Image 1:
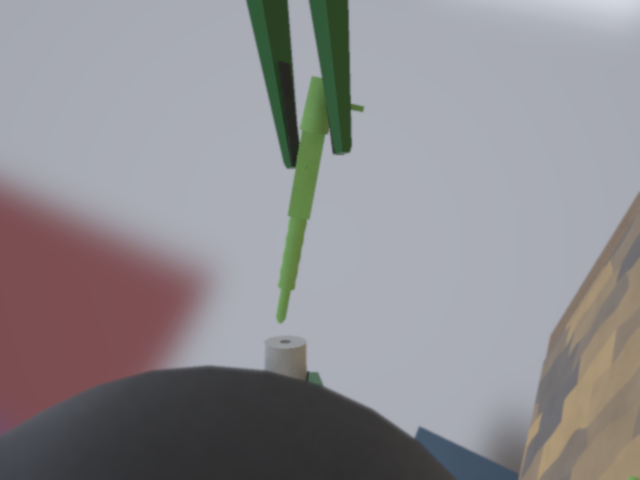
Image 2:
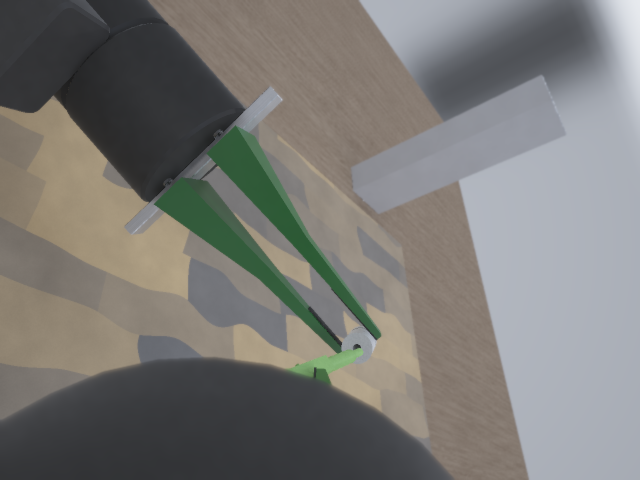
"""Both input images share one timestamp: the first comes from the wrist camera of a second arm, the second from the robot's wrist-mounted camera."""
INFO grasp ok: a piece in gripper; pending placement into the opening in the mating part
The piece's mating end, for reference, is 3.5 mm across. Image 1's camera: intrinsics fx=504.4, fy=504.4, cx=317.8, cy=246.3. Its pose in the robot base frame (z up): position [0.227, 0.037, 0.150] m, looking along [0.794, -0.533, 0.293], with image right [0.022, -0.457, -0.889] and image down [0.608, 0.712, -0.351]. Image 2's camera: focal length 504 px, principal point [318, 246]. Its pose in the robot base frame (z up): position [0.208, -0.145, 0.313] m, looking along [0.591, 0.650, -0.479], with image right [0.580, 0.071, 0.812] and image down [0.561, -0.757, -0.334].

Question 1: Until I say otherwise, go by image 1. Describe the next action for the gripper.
Swing the piece's back end 10 deg left and 12 deg away from the camera, pivoting on its leading end. Move the piece 2 mm right and 2 mm toward the camera. Then slide it straight in.
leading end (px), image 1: [279, 322]
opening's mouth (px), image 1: [285, 341]
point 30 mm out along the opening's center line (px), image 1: [284, 255]
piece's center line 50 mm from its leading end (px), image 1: [305, 181]
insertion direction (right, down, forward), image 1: [0.00, 0.99, 0.12]
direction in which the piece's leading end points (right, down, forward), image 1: [-0.18, 0.94, 0.30]
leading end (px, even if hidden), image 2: [361, 351]
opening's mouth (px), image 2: [356, 348]
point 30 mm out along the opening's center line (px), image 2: [348, 362]
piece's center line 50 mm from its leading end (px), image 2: [310, 372]
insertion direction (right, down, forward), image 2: [0.20, 0.01, 0.98]
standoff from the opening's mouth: 6 mm
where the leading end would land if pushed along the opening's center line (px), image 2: [362, 348]
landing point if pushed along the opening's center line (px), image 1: [280, 340]
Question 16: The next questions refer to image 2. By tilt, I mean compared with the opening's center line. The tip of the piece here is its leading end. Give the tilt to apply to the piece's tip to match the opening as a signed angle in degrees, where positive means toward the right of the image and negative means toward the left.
-15°
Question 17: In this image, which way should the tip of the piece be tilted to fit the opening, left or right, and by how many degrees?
Left, 15 degrees
